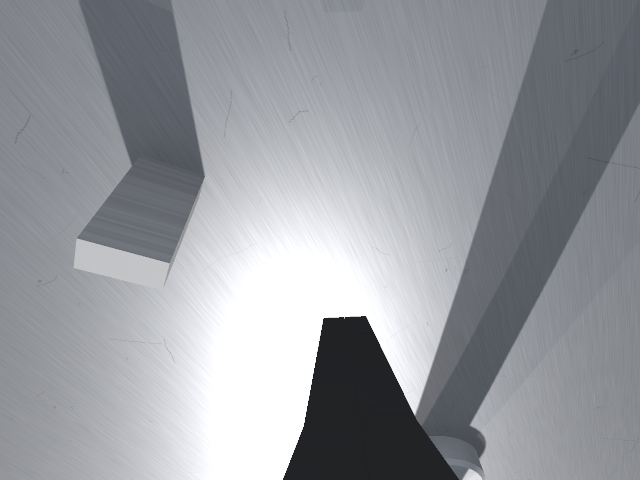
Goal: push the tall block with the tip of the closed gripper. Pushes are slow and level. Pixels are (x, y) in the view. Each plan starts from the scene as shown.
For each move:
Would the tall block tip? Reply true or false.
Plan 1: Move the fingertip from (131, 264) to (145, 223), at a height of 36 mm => true
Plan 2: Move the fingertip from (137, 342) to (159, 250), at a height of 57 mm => true
